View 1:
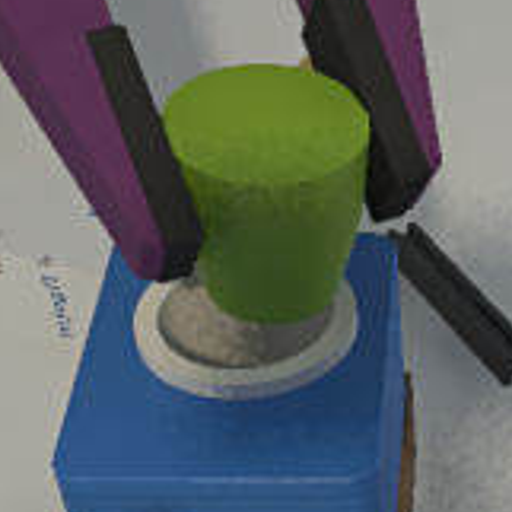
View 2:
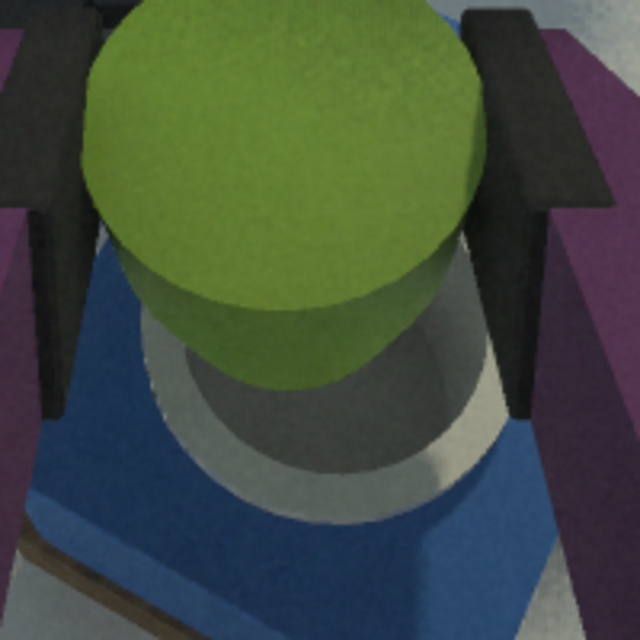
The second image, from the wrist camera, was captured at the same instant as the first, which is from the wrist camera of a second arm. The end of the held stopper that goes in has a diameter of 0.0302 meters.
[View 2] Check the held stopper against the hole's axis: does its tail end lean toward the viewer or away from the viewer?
Away
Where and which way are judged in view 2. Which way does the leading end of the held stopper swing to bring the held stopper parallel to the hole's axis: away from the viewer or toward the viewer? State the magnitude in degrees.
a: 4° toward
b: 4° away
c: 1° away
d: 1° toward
b
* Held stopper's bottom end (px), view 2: (288, 274)
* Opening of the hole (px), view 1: (245, 312)
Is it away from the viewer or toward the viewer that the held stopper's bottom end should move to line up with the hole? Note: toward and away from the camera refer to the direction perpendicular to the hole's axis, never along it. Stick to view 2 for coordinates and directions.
Toward
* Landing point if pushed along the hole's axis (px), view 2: (285, 295)
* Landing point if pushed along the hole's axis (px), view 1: (276, 310)
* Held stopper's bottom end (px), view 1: (271, 280)
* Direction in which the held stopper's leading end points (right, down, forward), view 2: [0.03, 0.56, 0.83]
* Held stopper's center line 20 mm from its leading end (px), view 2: (284, 177)
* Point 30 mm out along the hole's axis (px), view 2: (360, 200)
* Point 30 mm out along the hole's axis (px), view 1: (221, 156)
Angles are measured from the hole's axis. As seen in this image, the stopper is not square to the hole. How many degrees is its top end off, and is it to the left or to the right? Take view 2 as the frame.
4 degrees, to the left
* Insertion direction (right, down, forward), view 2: [-0.02, 0.49, 0.87]
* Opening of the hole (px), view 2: (334, 316)
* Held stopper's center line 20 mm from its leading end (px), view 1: (267, 179)
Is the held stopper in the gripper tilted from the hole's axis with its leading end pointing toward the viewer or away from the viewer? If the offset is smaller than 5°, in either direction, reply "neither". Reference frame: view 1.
neither
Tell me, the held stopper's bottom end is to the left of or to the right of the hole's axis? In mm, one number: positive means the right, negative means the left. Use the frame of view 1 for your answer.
5.2
